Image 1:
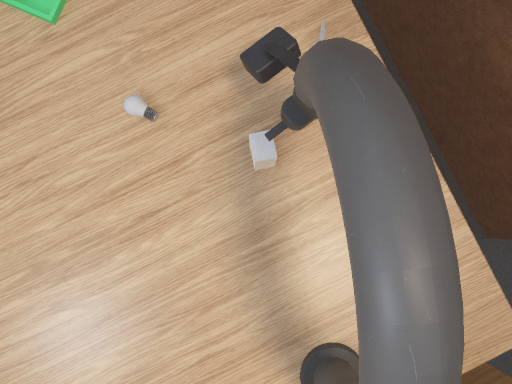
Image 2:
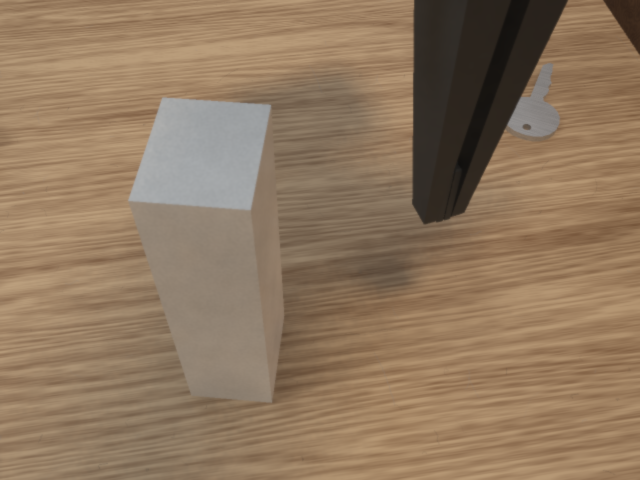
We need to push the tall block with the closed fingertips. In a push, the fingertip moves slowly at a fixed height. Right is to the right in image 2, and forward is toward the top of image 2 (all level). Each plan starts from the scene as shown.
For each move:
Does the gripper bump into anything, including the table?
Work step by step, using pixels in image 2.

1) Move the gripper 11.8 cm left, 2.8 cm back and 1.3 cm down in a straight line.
Path of the gripper's tip: (437, 211) to (51, 309)
Height above the table: 5.5 cm to 4.2 cm
After 3.9 cm, a finger hits the tall block at (270, 105).
Answer: Yes.

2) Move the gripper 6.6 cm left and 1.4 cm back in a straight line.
Path of the gripper's tip: (437, 211) to (222, 245)
Height above the table: 5.5 cm to 5.5 cm
After 3.9 cm, a finger hits the tall block at (270, 105).
Answer: Yes.
